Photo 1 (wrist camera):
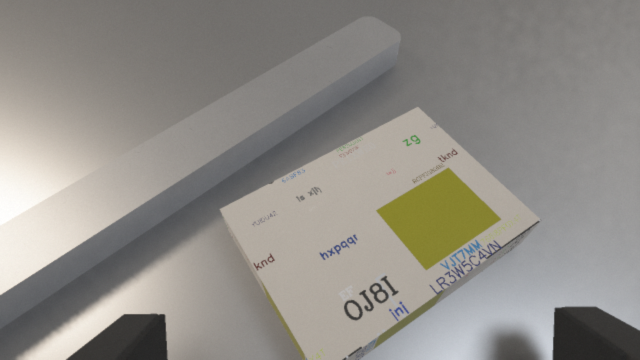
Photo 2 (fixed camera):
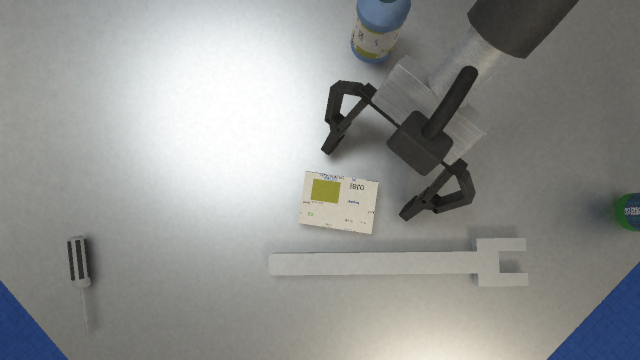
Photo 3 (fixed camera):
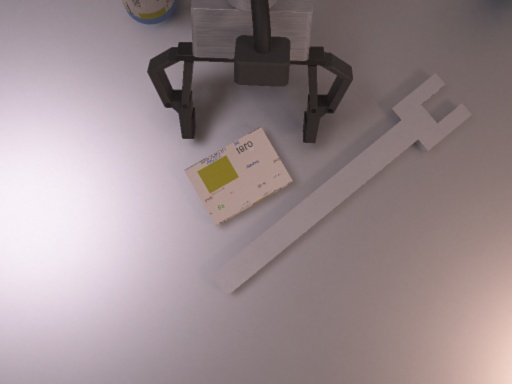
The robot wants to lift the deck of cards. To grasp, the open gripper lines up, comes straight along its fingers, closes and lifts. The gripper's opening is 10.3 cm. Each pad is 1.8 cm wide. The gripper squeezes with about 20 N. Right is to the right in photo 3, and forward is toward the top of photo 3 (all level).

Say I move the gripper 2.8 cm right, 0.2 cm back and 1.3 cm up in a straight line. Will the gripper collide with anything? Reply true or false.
false
